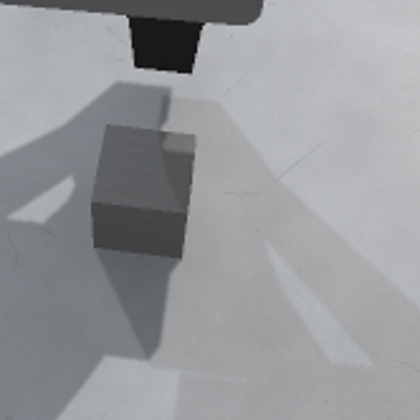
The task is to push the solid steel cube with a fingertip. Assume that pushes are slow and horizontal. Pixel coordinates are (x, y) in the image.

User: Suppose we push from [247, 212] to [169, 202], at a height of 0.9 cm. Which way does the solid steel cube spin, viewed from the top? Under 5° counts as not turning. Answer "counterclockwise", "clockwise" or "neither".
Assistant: neither
